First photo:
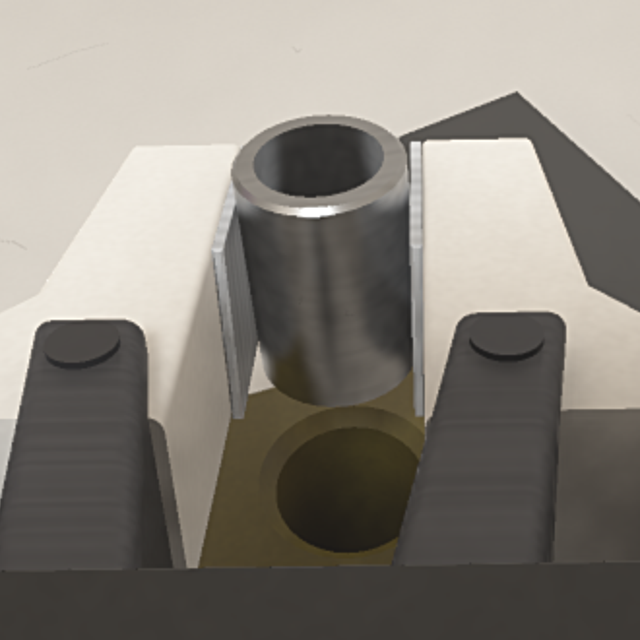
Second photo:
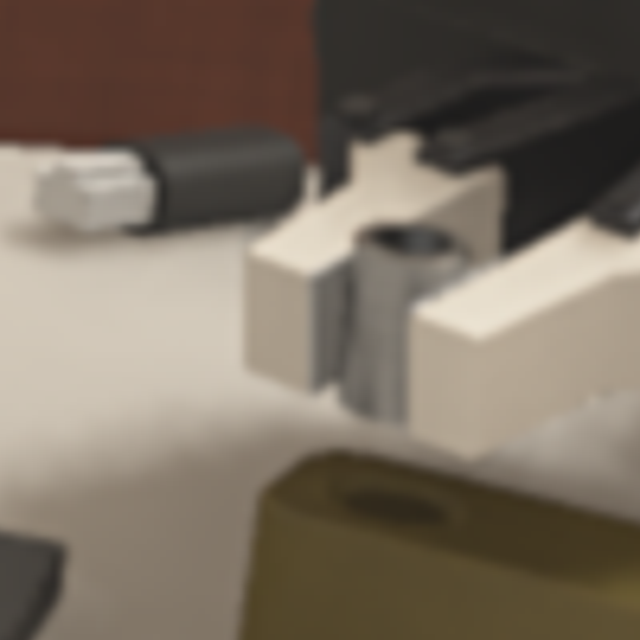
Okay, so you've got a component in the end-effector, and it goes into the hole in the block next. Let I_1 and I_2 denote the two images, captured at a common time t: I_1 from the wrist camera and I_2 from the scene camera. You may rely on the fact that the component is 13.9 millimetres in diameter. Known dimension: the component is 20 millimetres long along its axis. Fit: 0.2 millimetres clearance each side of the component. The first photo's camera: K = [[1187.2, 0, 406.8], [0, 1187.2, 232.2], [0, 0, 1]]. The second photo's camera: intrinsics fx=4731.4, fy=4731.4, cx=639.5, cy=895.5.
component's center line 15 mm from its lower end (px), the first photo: (324, 214)
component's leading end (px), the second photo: (393, 401)
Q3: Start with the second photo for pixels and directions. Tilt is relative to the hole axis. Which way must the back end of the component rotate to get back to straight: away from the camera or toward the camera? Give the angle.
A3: Away from the camera, 5°
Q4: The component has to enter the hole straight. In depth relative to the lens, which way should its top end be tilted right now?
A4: Away from the lens
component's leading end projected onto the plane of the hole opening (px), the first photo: (349, 442)
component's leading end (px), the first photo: (339, 350)
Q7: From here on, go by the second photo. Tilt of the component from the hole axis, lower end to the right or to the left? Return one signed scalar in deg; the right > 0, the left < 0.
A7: 2
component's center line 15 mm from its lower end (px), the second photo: (406, 283)
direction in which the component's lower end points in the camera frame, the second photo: [-0.13, 0.87, 0.47]
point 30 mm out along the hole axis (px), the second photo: (434, 261)
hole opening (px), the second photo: (396, 500)
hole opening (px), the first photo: (349, 477)
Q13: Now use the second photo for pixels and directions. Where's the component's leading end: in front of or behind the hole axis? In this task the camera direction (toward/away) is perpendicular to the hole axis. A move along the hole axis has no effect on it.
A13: in front
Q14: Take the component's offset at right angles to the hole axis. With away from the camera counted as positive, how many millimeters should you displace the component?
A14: 3.5 mm
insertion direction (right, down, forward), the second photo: [-0.17, 0.90, 0.39]
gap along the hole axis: 13.3 mm
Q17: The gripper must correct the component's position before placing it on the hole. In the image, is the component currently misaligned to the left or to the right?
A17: To the left
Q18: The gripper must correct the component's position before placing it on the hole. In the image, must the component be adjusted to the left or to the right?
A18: To the right
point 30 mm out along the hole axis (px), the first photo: (325, 246)
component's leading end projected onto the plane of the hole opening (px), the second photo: (376, 506)
